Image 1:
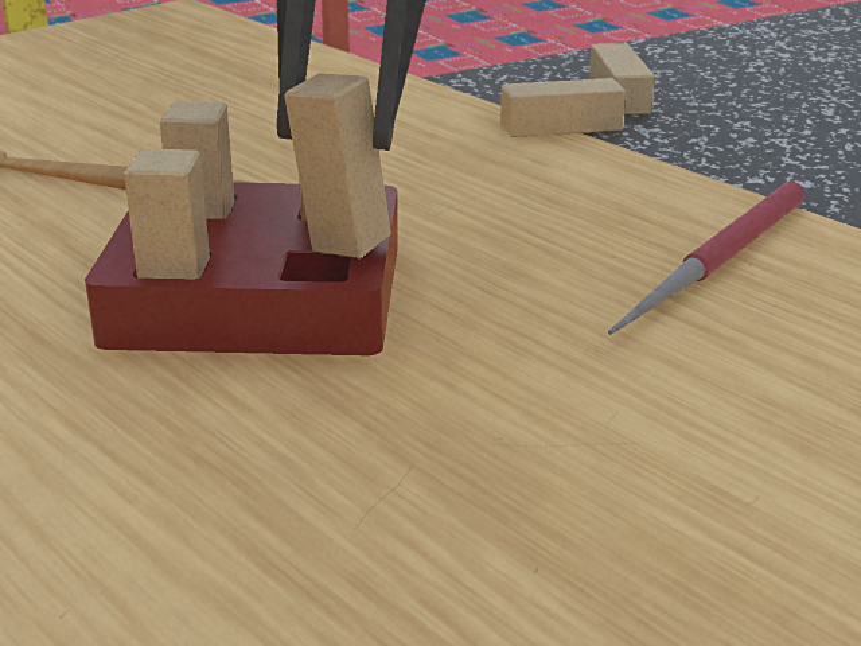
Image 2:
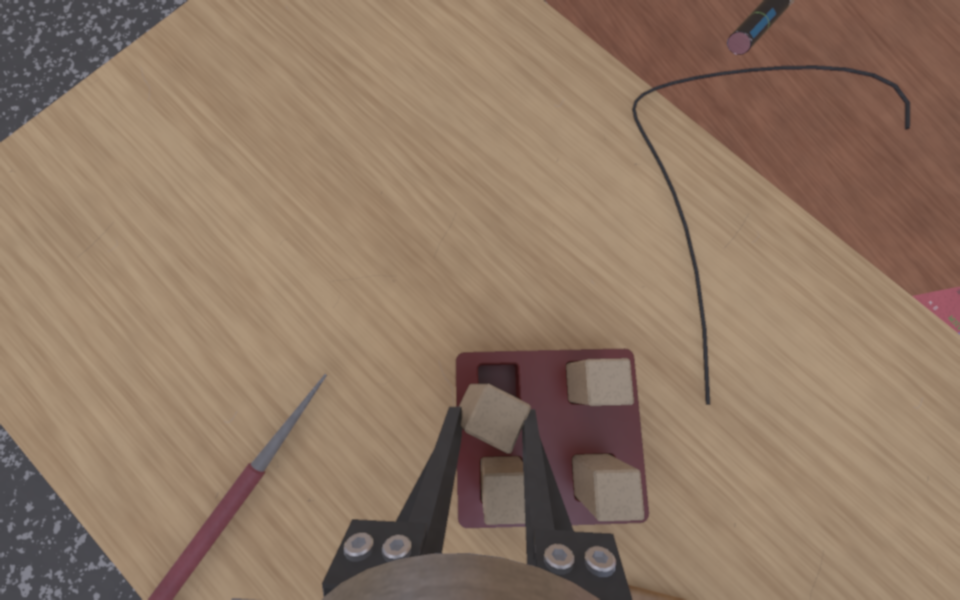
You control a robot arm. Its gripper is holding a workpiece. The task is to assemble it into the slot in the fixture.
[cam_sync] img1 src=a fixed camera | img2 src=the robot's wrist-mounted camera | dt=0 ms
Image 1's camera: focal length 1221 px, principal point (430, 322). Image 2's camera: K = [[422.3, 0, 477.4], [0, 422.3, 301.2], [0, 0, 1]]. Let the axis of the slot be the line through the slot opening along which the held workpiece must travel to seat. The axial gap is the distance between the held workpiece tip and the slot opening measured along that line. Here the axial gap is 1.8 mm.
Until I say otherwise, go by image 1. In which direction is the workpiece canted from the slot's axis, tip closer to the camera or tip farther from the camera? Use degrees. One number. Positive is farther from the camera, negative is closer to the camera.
-1
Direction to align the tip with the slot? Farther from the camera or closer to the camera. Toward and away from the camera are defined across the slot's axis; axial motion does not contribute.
closer
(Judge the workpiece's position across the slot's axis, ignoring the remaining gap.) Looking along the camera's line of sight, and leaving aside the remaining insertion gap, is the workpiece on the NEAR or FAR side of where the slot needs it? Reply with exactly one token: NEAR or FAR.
FAR
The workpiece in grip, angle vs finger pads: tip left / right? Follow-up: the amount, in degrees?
12° right
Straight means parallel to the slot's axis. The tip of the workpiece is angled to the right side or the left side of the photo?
It is angled to the right side.
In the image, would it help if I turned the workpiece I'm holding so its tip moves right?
No
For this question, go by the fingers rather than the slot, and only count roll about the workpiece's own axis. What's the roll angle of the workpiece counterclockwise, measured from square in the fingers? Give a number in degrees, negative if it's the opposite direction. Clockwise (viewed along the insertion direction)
-25
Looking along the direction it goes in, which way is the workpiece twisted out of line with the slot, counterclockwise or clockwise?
It's twisted 28° clockwise out of line.
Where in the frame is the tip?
(352, 244)
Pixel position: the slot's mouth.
(316, 265)
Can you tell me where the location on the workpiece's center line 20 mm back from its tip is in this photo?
(342, 182)
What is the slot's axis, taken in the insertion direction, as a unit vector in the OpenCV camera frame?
[0.00, 0.87, 0.48]
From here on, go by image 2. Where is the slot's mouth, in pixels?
(498, 384)
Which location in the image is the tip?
(478, 410)
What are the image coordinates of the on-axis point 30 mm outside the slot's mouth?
(503, 384)
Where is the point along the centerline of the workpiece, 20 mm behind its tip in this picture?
(485, 412)
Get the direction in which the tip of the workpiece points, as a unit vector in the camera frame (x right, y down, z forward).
[-0.13, 0.19, 0.97]
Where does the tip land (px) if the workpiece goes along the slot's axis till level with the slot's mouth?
(478, 409)
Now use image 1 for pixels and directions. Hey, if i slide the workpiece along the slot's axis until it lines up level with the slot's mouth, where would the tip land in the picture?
(352, 249)
